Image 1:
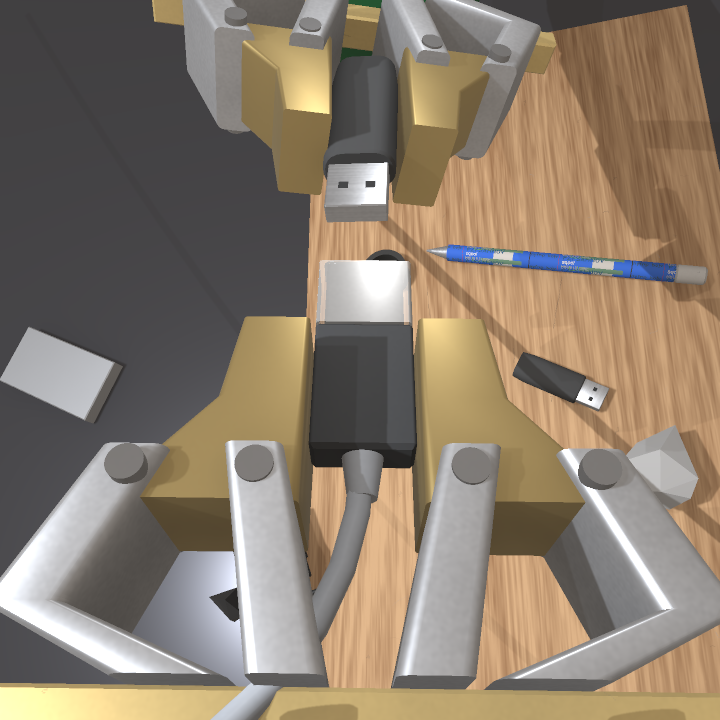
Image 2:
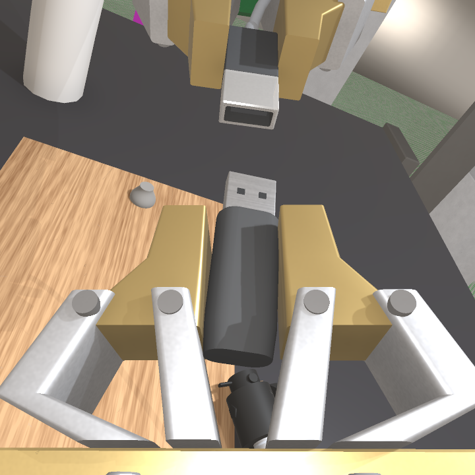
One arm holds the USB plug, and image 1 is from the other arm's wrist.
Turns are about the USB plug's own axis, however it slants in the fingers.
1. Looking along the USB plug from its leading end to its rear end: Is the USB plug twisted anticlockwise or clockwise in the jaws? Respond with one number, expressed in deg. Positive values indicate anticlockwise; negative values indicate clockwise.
13
